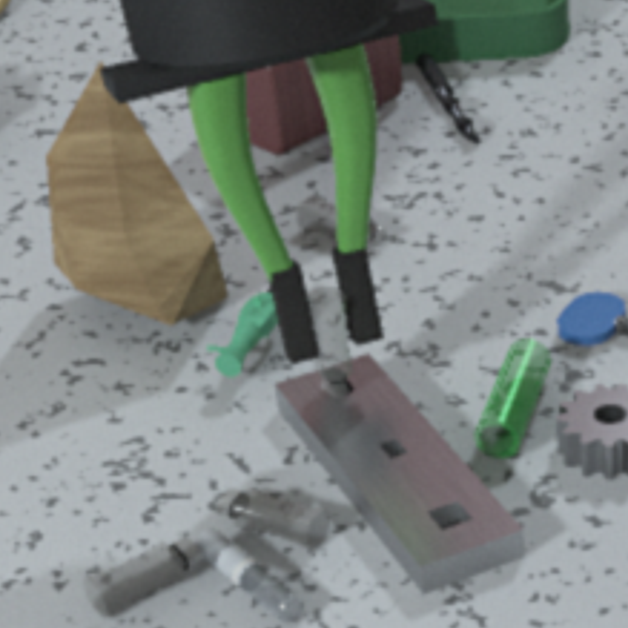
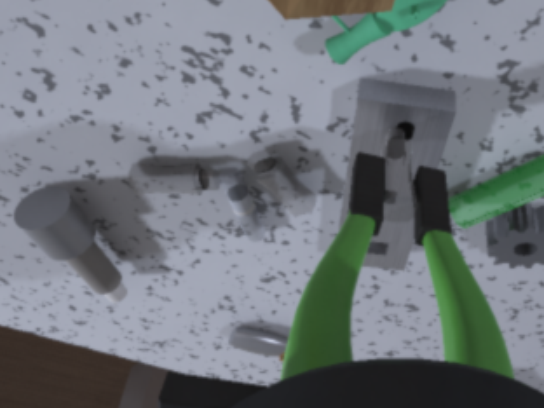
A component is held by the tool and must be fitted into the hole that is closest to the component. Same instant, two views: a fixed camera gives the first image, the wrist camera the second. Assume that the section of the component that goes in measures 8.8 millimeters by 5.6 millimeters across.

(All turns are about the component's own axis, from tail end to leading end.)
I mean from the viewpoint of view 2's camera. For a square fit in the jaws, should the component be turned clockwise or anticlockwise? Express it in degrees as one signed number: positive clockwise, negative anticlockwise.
8
